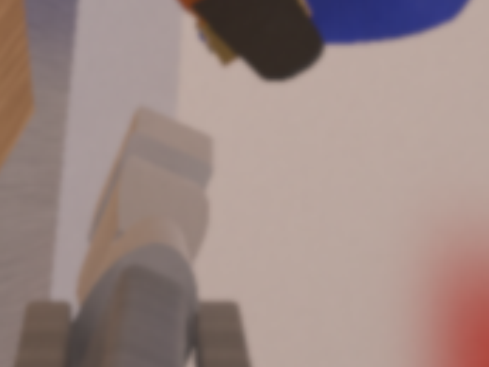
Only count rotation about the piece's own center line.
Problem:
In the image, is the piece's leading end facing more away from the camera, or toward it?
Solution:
Away
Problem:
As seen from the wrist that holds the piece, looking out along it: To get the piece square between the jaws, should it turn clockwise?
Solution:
No
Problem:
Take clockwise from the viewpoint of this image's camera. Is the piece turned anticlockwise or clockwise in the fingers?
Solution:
Clockwise
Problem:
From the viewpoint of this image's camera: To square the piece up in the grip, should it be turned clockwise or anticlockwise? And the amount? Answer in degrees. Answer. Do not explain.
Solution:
Anticlockwise, 23°
